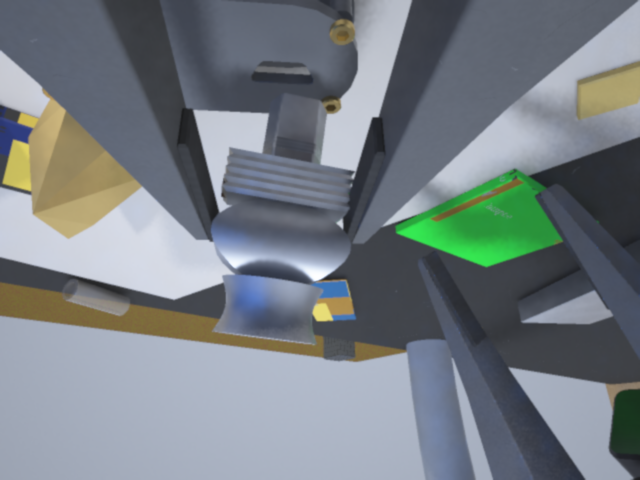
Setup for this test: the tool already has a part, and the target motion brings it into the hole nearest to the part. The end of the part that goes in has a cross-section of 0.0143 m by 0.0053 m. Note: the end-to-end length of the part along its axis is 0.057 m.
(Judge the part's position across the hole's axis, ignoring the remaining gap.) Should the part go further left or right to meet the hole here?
left
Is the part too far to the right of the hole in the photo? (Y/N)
Y
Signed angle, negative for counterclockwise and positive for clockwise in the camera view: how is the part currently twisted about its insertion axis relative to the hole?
6.0°
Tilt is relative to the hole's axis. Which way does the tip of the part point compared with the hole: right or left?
Right
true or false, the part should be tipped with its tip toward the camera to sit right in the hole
false
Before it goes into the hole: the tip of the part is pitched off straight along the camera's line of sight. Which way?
Toward the lens
